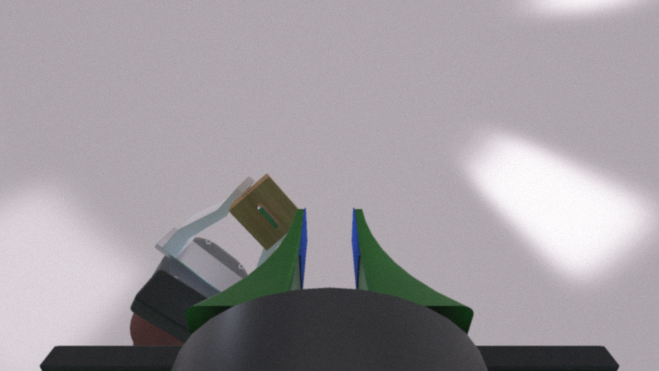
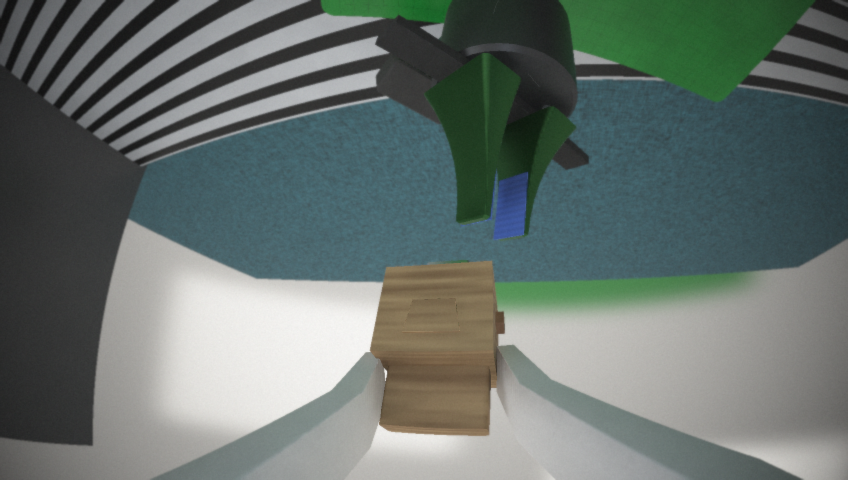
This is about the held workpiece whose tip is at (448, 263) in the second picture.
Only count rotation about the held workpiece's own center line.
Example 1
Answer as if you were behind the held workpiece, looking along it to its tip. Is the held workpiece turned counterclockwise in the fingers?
yes
